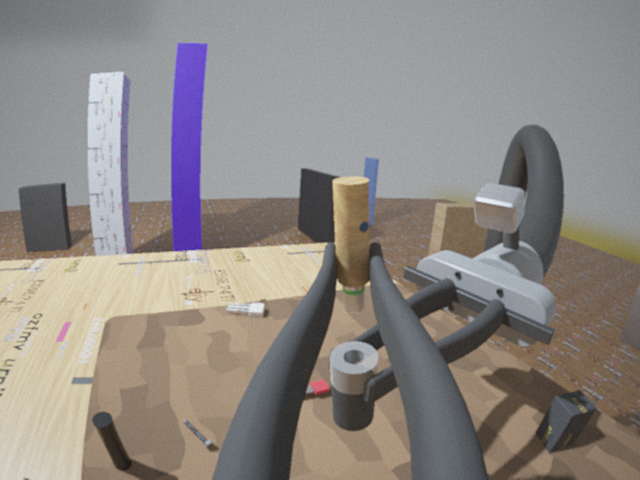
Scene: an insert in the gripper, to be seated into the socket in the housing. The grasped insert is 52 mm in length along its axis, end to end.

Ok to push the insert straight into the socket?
Yes. It's lined up and straight, so push it straight in.
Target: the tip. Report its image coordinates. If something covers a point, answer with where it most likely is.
[353, 307]
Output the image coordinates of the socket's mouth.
[354, 356]
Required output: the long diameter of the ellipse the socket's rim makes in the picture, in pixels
22 px
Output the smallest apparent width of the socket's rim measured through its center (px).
15 px
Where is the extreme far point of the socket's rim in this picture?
[354, 349]
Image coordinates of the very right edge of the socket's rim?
[365, 356]
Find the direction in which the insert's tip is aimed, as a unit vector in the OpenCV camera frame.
[0.06, 0.92, 0.38]
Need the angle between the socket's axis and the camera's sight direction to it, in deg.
47 degrees
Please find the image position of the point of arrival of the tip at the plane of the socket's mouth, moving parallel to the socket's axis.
[353, 356]
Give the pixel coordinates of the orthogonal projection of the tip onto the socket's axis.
[354, 307]
